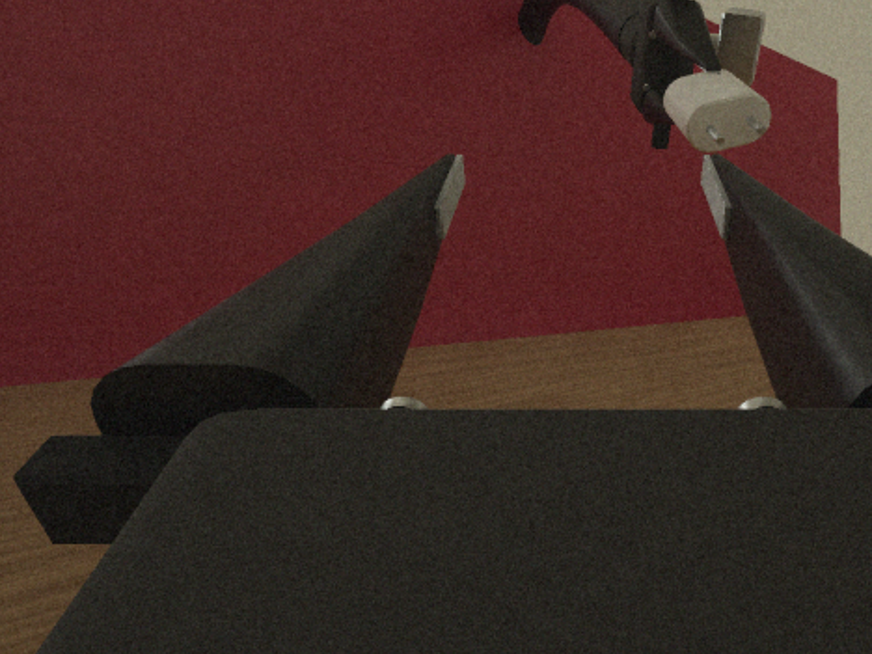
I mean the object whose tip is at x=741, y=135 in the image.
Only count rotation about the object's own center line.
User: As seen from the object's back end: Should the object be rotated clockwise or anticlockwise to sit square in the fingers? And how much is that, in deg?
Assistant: Anticlockwise, 16°
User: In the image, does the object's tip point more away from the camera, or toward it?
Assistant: Toward
